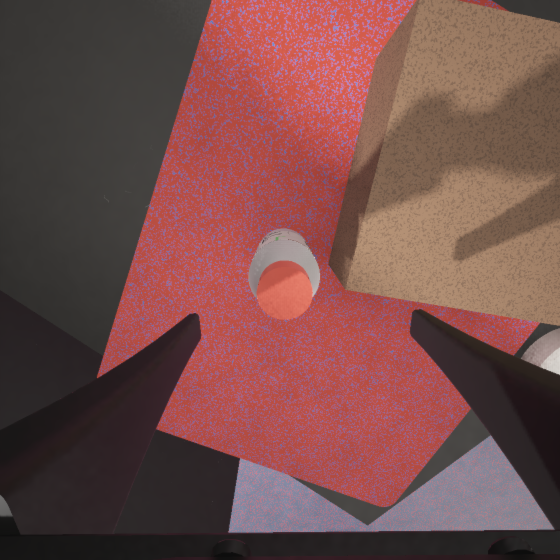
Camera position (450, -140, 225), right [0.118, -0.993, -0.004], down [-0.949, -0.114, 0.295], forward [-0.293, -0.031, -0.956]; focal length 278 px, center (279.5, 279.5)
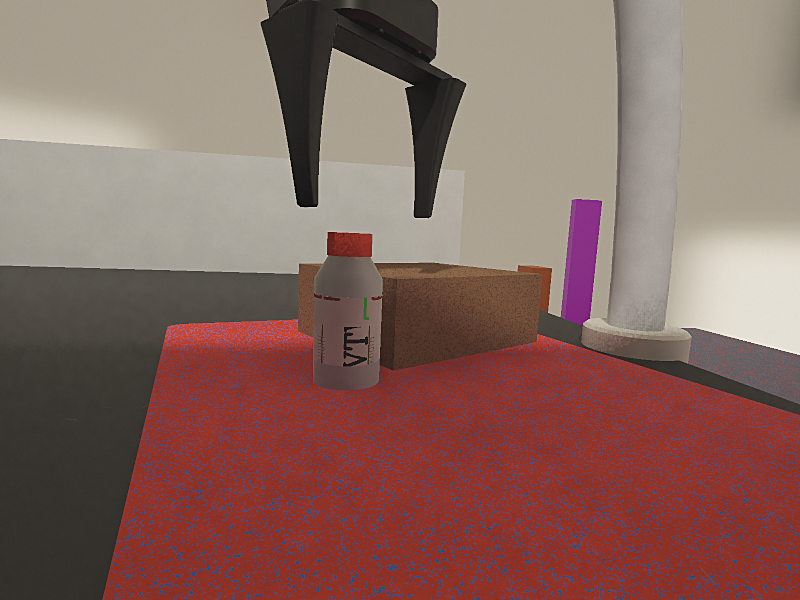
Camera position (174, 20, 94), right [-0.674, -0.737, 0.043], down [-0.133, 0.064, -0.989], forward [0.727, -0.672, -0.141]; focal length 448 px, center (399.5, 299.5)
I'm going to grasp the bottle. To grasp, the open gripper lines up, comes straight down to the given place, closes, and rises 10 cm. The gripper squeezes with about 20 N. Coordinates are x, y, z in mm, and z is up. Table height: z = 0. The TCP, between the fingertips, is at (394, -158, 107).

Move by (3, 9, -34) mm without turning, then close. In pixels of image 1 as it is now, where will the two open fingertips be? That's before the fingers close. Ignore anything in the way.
(201, 293) and (370, 290)

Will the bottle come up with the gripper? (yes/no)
yes

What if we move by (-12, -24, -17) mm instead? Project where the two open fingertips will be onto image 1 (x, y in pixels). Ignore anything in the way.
(253, 335) and (434, 332)

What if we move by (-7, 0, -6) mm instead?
(203, 332) and (401, 329)

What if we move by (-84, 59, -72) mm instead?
(147, 371) and (270, 369)
